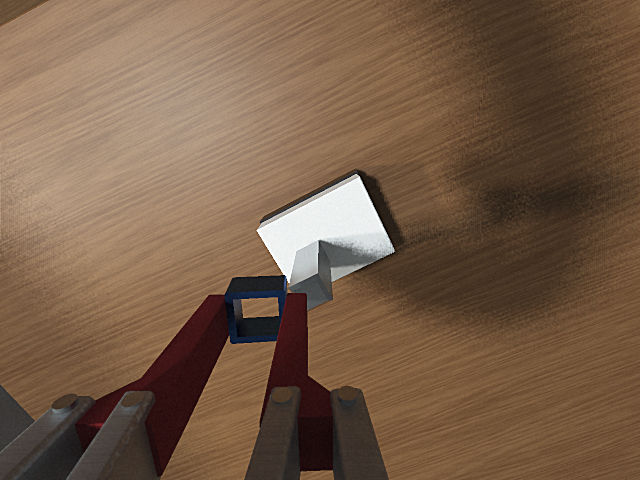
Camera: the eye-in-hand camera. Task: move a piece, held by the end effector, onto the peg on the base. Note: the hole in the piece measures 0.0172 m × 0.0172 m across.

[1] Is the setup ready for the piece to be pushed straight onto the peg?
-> Not yet. Swing the piece's back end 4 deg left, pivoting on its leading end. Twist it 27 deg counterclockwise, as seen from its back end. Shift the piece 22.1 mm right and 1.6 mm farther from the camera. Then slide it straight on.

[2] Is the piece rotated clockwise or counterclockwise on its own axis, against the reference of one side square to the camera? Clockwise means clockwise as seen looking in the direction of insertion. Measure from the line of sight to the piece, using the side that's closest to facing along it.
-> Counterclockwise
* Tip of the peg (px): (310, 295)
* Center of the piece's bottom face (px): (261, 299)
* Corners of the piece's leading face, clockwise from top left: (231, 277), (286, 274), (289, 321), (236, 324)
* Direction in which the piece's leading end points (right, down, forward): [-0.10, -0.32, 0.94]
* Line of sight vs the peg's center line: 28 deg
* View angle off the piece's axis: 30 deg
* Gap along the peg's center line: 15.8 mm
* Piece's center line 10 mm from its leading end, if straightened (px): (256, 311)
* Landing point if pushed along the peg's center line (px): (267, 284)
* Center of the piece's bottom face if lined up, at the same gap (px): (309, 312)
